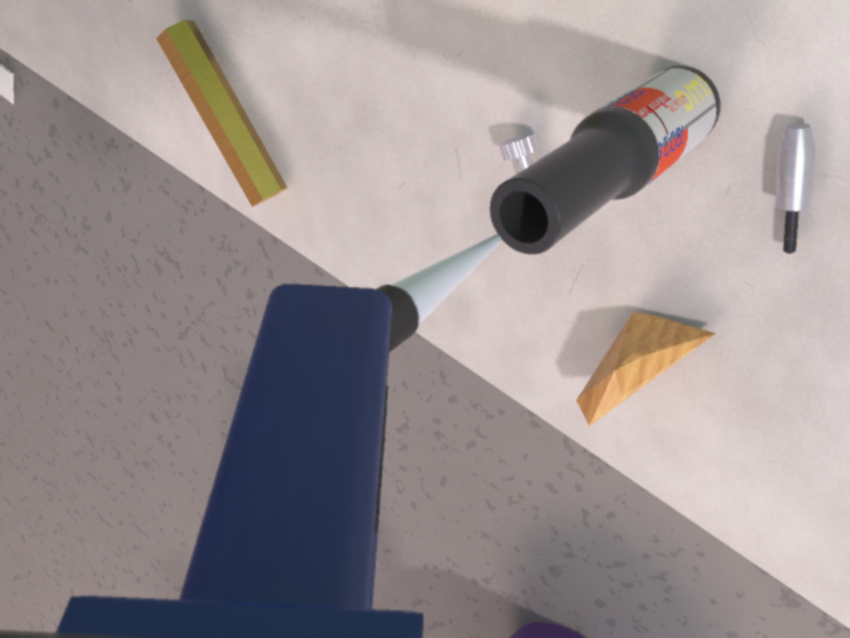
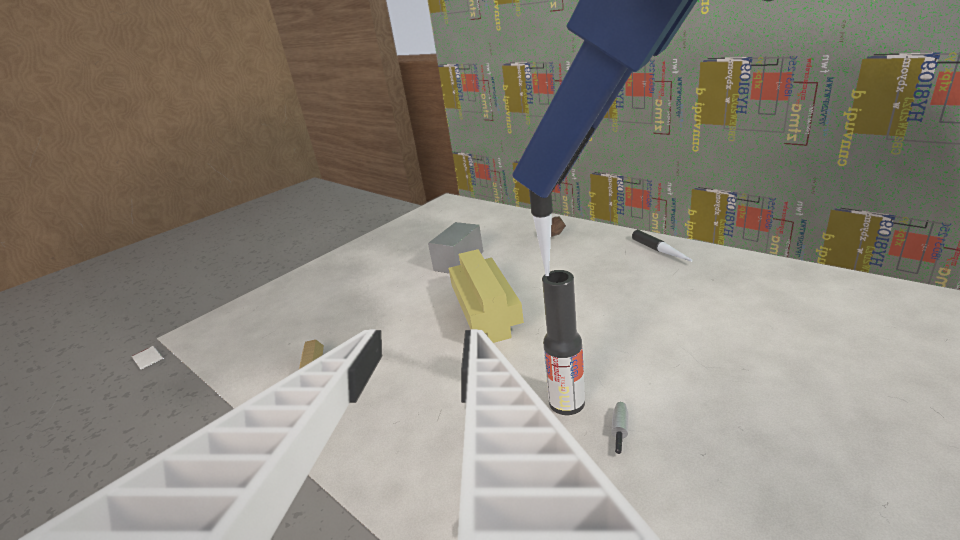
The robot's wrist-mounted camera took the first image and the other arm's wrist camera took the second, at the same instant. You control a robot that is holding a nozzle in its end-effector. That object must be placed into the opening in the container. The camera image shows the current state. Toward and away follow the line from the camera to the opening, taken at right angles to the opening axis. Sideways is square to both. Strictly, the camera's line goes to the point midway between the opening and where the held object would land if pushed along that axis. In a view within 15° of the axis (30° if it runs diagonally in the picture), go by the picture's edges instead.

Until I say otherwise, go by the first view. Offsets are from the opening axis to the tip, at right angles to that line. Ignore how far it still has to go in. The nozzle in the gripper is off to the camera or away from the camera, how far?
Away from the camera, 6.3 mm.
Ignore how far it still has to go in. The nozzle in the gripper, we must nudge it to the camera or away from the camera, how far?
To the camera, 6.3 mm.
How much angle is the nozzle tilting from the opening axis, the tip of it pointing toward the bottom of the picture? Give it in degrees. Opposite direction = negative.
0
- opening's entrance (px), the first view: [523, 217]
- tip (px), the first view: [497, 238]
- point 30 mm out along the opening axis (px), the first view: [445, 273]
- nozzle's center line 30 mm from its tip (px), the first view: [416, 295]
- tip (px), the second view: [547, 275]
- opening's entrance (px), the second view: [557, 277]
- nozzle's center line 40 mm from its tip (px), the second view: [541, 206]
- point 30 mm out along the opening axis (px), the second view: [554, 227]
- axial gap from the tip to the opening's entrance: 0.34 cm
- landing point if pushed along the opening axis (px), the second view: [547, 280]
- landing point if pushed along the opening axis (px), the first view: [505, 232]
